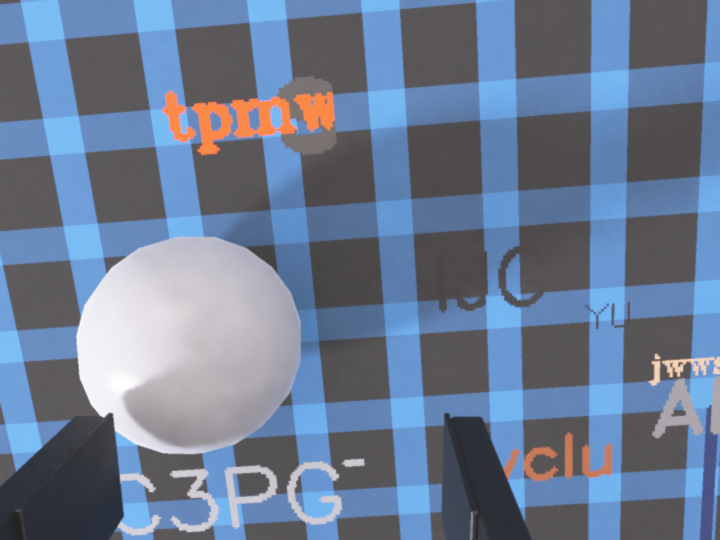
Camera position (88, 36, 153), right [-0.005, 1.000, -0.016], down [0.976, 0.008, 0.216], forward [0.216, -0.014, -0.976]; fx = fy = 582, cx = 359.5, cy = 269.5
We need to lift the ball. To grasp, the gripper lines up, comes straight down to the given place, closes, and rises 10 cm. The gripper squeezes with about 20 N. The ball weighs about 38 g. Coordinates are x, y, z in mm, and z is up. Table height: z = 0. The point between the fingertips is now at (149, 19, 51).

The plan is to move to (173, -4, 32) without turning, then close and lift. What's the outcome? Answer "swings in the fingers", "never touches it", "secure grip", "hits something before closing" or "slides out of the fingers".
never touches it

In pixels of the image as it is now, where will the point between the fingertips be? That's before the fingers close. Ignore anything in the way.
(197, 511)

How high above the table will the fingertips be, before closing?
32 mm
